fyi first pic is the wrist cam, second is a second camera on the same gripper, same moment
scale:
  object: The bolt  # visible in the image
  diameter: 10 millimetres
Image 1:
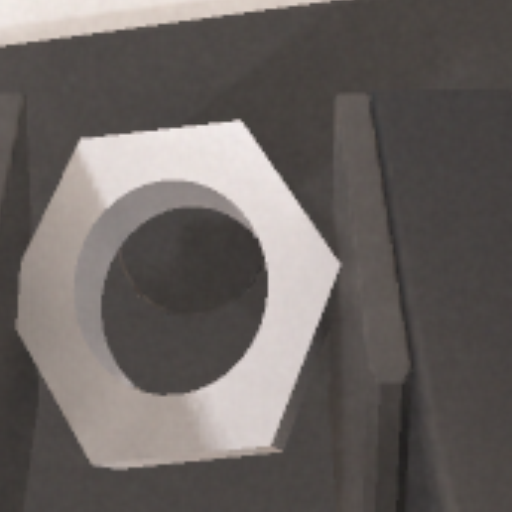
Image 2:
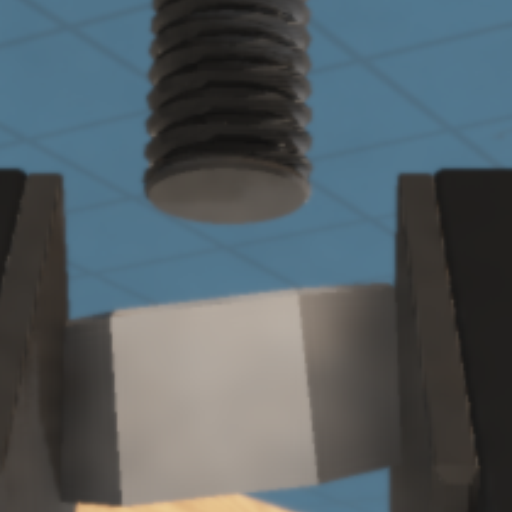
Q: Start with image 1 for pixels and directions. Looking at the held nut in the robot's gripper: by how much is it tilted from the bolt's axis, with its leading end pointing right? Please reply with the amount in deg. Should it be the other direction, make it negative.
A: 6

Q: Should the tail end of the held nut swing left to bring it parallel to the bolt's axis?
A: no

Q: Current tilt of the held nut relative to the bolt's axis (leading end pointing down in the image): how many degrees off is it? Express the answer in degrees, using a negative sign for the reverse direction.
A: 15

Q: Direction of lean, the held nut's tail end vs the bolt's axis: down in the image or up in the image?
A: up

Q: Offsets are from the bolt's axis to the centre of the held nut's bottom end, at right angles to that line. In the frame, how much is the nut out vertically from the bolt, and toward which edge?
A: 3 mm, toward the bottom edge

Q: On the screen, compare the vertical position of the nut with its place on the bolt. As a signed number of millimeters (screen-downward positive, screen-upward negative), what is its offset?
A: +3 mm
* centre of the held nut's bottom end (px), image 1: [190, 302]
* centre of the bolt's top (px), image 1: [191, 235]
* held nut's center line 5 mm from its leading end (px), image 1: [178, 292]
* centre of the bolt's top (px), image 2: [227, 197]
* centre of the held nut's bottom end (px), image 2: [222, 302]
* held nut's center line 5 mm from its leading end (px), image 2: [231, 405]
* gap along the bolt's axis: 7 mm
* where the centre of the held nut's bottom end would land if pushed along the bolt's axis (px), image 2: [224, 178]
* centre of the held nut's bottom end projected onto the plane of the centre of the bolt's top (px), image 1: [192, 285]

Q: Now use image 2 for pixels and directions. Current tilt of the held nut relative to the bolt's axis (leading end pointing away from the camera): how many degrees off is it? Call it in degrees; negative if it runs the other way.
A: -15

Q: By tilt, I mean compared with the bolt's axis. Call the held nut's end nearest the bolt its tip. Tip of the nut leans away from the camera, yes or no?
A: No

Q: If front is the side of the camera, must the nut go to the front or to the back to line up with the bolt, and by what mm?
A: To the back, 3 mm.

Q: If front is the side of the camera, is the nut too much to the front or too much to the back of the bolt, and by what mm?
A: Too much to the front, 3 mm.
